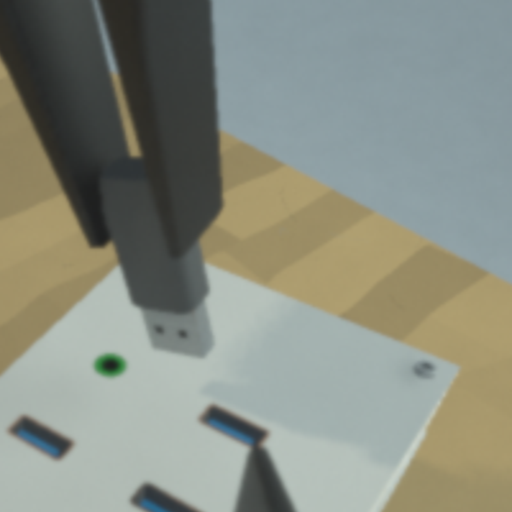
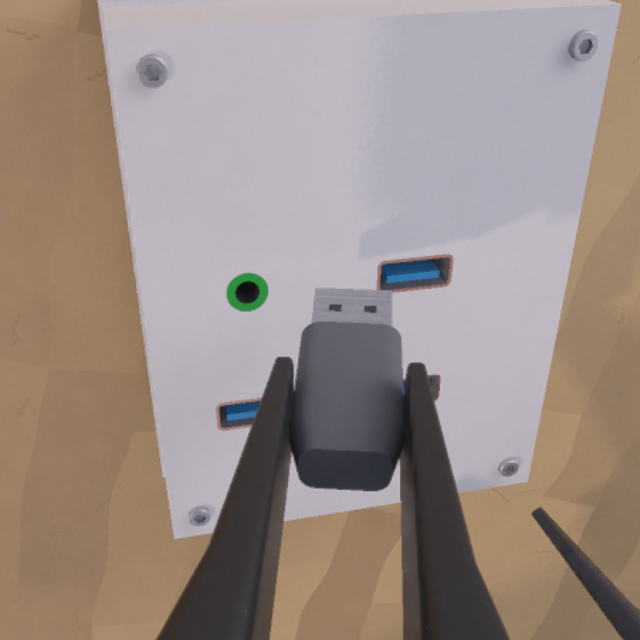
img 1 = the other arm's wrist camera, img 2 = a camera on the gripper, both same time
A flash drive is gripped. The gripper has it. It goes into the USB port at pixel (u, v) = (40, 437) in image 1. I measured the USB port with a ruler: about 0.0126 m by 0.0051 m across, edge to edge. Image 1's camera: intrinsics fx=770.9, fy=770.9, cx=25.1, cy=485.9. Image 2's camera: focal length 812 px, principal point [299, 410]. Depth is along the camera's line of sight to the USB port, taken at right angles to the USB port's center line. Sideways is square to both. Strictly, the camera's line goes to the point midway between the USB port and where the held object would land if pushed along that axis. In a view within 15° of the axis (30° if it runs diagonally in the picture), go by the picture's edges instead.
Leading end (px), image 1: [183, 347]
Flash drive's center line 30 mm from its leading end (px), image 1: [147, 212]
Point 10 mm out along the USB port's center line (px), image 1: [38, 403]
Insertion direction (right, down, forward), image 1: [0.05, 0.59, 0.80]
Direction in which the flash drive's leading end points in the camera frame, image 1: [0.34, 0.64, 0.69]
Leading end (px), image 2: [353, 300]
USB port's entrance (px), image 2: [253, 412]
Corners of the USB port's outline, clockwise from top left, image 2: [218, 405], [286, 396], [287, 419], [220, 428]
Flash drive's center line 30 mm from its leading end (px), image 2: [346, 426]
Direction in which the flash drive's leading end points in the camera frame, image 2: [0.08, -0.65, 0.76]
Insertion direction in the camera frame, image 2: [-0.22, -0.55, 0.80]
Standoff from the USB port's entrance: 11.6 mm
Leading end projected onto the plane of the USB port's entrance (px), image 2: [334, 270]
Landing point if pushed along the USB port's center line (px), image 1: [176, 388]
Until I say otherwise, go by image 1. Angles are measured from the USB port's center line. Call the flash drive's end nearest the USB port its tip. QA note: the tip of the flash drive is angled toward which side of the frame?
Right
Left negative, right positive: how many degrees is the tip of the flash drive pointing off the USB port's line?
18°
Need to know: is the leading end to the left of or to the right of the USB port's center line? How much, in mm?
Right, 27.0 mm
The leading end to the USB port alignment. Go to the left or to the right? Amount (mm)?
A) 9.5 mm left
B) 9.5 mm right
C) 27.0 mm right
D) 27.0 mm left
D
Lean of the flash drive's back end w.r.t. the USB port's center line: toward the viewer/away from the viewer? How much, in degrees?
Away, 4°
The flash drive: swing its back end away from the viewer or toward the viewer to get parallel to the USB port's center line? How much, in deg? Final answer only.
Toward, 4°
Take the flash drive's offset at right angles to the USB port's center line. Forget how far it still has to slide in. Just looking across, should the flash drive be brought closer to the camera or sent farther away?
closer
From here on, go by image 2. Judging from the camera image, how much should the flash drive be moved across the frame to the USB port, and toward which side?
23.3 mm toward the left
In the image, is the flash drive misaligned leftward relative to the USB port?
No
